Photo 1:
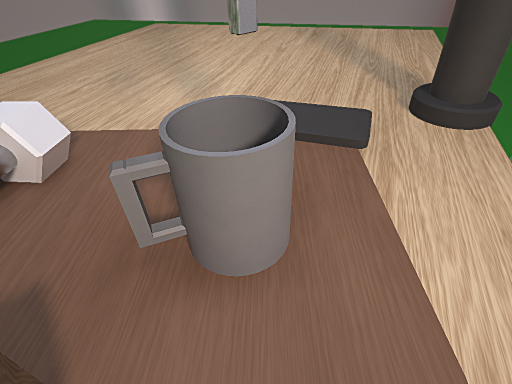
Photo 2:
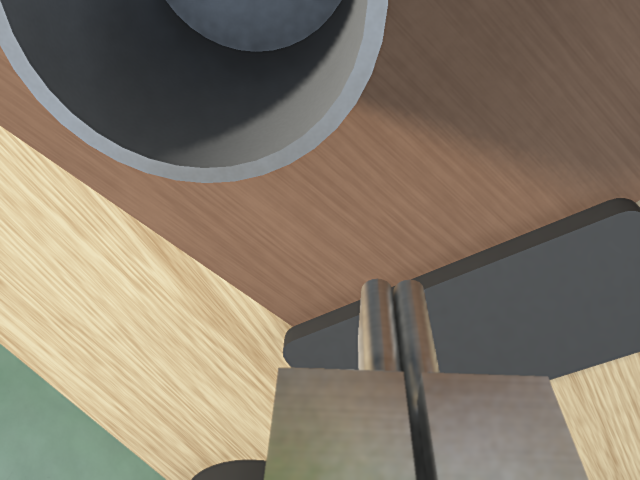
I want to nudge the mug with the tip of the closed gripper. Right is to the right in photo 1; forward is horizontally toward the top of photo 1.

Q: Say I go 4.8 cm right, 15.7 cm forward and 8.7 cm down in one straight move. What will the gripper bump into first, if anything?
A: Nothing
